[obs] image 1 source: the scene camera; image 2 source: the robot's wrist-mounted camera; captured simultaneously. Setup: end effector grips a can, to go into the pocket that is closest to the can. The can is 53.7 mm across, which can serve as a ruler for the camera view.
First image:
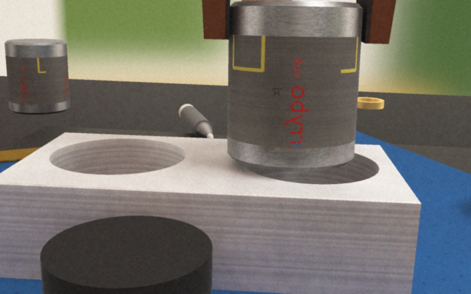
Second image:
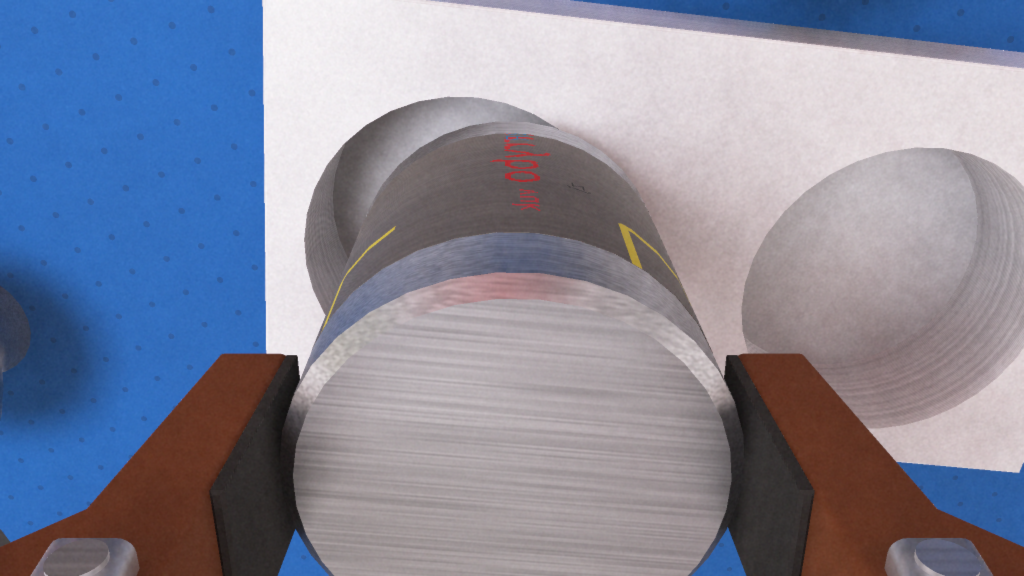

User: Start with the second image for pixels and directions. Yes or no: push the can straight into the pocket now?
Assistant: No. Swing the can's rear end 2 degrees nearer to the camera, pivoting on its leading end. Shift the can 8.5 mm to the left. Then guide it straight in.
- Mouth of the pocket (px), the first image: (309, 162)
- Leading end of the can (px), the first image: (289, 156)
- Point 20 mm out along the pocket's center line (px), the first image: (312, 117)
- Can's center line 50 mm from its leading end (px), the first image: (294, 37)
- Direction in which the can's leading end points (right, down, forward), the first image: [-0.02, 0.98, 0.21]
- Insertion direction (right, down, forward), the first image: [-0.02, 0.97, 0.25]
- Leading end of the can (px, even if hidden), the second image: (508, 262)
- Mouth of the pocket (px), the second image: (462, 255)
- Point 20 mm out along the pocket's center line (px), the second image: (456, 299)
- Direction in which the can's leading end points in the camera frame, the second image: [-0.01, -0.44, 0.90]
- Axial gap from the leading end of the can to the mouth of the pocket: 2.4 mm
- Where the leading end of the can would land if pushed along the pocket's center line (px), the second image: (508, 258)
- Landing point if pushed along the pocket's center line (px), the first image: (289, 162)
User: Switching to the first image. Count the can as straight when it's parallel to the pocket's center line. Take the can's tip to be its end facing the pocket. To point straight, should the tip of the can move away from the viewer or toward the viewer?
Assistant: away
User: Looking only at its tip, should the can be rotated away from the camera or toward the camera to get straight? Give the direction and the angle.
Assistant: Away from the camera, 2°
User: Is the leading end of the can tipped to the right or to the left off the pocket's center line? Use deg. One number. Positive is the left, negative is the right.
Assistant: -1
